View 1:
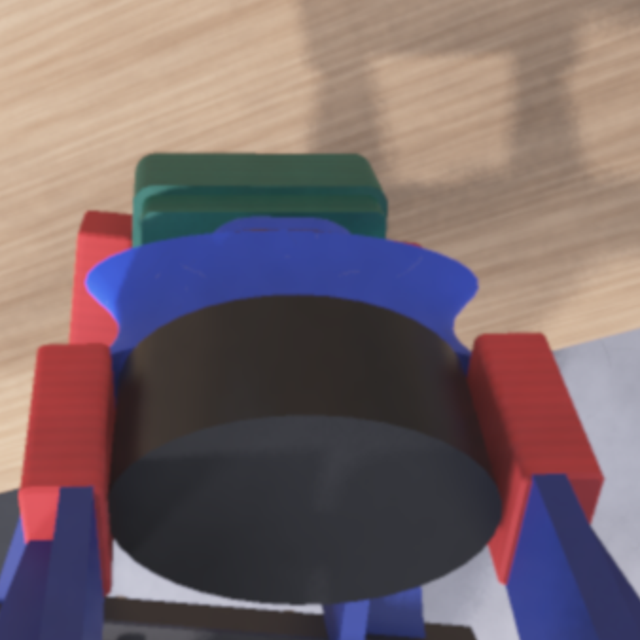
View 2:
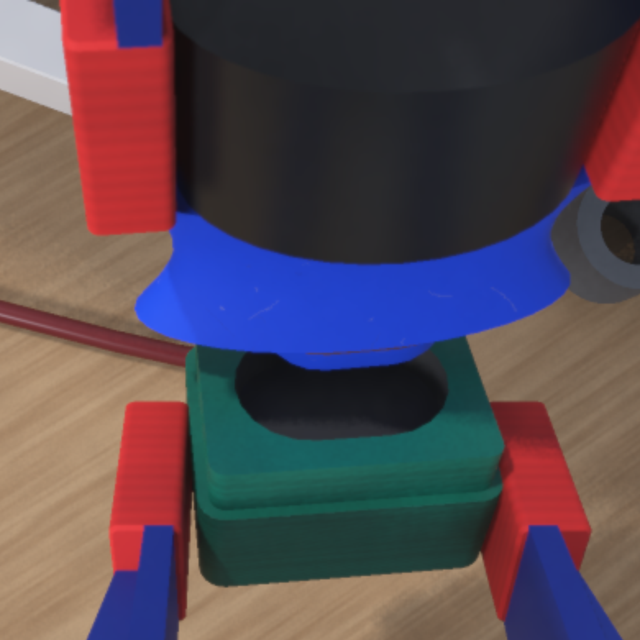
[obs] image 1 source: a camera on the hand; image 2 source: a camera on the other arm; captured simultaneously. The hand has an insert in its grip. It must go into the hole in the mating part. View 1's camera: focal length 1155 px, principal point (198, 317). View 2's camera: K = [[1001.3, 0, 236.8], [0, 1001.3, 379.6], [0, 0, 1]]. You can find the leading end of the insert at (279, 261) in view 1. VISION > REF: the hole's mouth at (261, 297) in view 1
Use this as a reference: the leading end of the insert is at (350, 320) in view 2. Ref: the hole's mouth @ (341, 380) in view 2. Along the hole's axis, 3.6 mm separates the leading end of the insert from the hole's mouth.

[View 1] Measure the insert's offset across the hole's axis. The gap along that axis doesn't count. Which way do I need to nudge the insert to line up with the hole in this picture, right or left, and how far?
Left, 4 mm
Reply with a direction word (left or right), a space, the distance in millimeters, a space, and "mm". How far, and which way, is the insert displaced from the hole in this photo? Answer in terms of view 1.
right 4 mm
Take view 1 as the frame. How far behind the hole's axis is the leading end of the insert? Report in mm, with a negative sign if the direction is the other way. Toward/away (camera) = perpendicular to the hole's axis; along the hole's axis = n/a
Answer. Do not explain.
-7
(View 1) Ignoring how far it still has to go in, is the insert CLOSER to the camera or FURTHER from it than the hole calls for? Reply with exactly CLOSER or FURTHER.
CLOSER
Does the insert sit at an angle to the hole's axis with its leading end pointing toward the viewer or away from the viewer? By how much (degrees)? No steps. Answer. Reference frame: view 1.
9 deg toward
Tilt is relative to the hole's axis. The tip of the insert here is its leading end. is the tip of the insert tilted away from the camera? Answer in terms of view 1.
no
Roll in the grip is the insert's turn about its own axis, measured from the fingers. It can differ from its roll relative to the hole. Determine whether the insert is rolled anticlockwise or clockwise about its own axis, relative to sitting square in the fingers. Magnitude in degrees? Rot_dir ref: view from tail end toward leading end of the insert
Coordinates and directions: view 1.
1 deg clockwise
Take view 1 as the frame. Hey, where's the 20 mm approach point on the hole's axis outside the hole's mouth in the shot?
(272, 357)
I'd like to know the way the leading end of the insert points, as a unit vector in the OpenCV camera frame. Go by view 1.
[0.01, -0.59, 0.81]
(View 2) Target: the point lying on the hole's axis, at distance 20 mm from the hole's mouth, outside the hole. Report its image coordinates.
(357, 267)
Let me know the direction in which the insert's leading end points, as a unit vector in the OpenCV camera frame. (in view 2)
[0.00, 0.54, 0.84]
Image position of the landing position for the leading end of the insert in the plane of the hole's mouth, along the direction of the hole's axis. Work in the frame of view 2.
(347, 338)
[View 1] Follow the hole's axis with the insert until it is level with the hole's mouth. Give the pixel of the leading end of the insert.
(277, 252)
